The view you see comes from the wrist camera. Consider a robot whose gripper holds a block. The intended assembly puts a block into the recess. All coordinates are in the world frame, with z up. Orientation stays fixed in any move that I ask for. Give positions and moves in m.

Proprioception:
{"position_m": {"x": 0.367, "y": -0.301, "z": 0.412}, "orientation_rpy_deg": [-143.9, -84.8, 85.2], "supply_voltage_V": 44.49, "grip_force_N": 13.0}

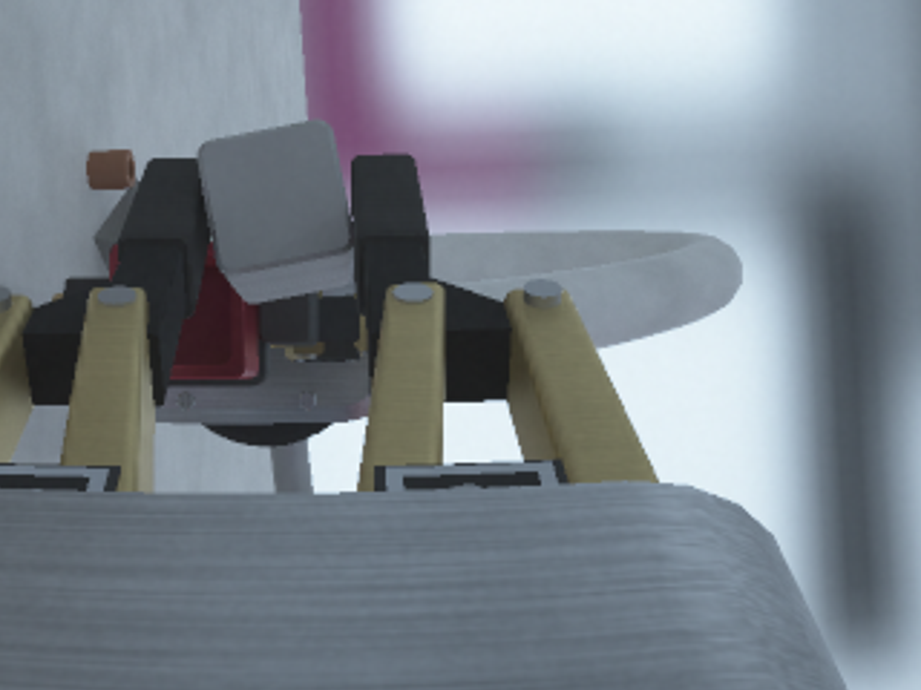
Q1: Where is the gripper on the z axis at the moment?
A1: 0.412
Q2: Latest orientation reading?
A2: [-143.9, -84.8, 85.2]
